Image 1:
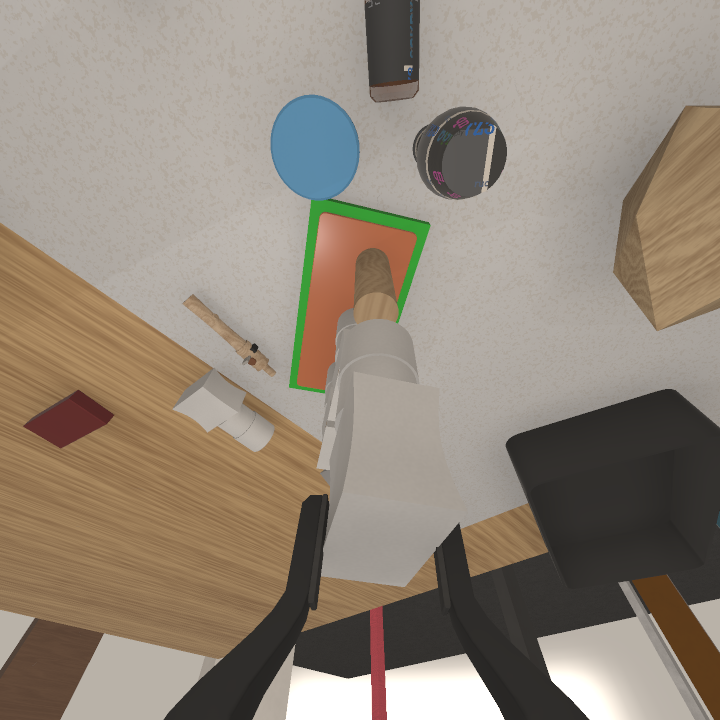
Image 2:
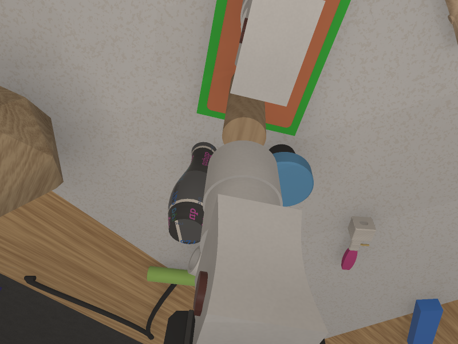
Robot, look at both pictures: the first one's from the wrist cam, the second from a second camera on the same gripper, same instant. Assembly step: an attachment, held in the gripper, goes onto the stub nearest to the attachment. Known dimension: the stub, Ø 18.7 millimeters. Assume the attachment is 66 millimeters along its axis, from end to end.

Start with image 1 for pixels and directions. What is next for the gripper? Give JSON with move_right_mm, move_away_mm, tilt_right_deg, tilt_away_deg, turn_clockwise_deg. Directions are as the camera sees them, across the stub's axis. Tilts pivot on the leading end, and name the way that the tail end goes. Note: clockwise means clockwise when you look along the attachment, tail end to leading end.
{"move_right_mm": 0.2, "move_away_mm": -1.2, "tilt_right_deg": 2, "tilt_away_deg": -1, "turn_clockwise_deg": 0}
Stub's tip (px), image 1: (375, 313)
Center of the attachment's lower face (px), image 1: (377, 349)
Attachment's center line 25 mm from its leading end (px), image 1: (378, 398)
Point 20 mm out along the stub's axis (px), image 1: (377, 339)
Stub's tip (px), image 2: (244, 137)
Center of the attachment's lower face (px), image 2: (242, 169)
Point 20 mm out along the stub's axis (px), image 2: (242, 165)
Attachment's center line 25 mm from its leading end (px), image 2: (242, 219)
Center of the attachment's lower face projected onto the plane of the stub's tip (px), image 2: (244, 134)
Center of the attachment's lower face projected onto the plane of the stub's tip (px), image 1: (375, 316)
